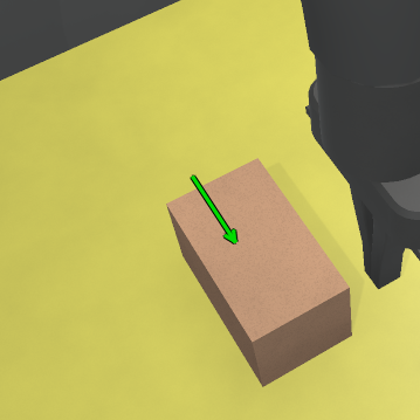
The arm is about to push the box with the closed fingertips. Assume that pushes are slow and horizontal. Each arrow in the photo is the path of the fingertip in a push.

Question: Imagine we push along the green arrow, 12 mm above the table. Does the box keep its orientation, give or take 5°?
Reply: Yes.

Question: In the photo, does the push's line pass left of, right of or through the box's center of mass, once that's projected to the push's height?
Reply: Through it

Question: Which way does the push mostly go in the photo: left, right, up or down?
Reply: down

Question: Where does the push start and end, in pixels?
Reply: From (193, 177) to (234, 241)
